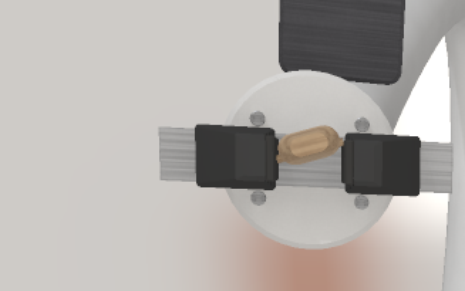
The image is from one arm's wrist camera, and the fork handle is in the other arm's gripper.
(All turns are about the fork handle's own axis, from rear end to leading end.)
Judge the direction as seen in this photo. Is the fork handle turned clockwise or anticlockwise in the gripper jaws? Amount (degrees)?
18° anticlockwise

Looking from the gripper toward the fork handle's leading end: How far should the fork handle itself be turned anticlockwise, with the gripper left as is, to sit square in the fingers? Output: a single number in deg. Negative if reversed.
18

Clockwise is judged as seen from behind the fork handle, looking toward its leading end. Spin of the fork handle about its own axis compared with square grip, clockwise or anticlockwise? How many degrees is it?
18° clockwise

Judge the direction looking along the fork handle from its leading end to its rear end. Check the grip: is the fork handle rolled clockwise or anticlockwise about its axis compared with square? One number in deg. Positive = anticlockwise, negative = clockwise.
18
